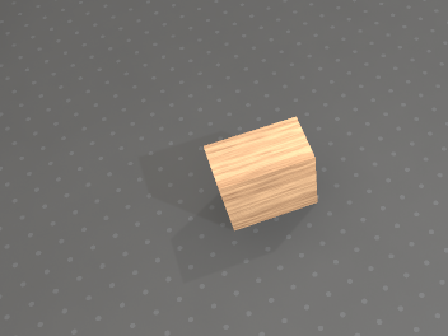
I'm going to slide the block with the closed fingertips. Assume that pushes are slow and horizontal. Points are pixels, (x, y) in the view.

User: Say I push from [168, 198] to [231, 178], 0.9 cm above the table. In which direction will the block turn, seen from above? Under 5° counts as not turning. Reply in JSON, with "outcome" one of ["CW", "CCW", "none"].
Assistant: {"outcome": "CW"}
